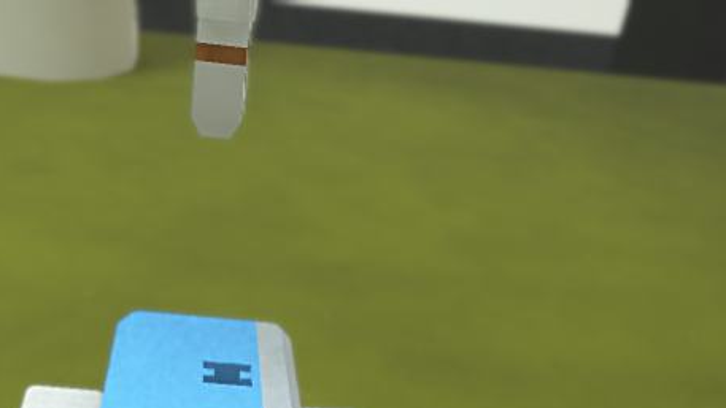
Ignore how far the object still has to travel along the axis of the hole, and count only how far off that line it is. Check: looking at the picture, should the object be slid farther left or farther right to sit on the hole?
Farther right
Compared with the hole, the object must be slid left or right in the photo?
Right
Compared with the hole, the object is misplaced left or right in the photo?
Left
